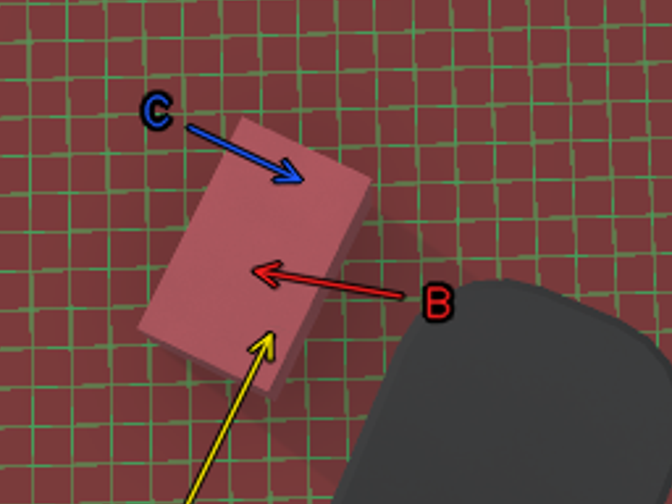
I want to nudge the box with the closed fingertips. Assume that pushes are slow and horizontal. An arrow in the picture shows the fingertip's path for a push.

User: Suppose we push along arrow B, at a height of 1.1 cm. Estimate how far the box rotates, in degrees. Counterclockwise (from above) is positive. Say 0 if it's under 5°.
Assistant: 0
